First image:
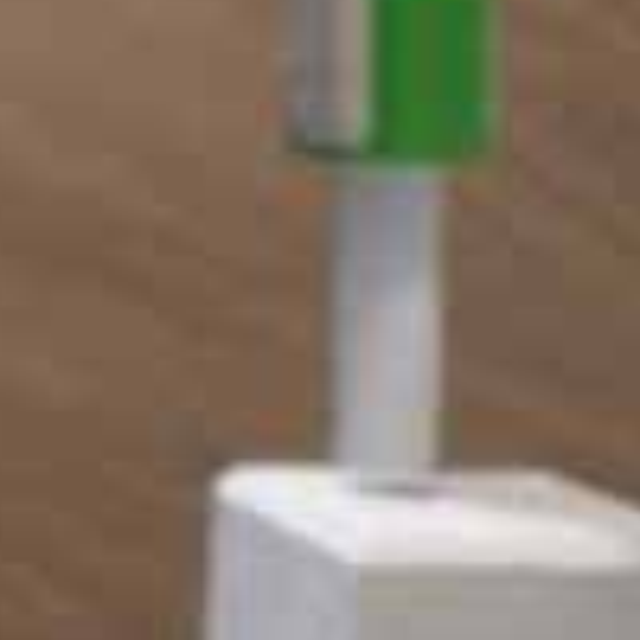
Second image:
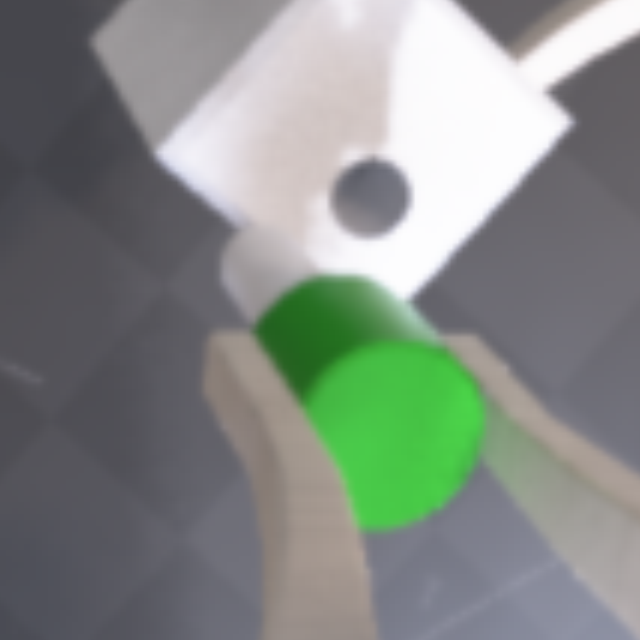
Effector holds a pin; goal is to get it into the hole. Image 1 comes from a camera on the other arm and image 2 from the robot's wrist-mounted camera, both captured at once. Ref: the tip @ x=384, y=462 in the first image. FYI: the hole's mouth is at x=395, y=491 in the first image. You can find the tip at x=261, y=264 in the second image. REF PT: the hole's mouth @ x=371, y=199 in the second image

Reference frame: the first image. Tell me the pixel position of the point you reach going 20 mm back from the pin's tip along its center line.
x=388, y=210
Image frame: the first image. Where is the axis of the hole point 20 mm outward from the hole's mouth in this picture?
x=407, y=218
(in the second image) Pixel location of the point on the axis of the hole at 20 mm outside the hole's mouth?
x=430, y=269
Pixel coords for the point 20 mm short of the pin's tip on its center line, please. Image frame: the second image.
x=319, y=341
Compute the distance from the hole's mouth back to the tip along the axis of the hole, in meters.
0.0004
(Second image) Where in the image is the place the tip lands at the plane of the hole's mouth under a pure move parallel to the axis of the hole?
x=260, y=262
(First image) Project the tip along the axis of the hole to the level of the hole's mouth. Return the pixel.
x=384, y=466
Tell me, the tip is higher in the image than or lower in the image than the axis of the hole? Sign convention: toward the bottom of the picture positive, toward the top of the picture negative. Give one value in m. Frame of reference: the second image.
0.0067
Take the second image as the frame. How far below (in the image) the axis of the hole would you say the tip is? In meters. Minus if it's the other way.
0.0067
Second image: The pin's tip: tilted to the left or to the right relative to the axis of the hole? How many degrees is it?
3° left
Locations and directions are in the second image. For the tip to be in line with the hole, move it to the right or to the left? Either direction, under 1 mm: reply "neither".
right
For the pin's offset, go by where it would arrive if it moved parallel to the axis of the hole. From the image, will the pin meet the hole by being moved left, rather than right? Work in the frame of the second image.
No
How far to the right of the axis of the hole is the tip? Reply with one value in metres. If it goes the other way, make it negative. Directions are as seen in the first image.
-0.0009
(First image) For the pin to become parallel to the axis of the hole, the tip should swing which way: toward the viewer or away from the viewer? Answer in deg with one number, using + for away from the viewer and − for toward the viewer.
-3
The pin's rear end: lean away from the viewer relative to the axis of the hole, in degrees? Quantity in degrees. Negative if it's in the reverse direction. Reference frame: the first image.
-3
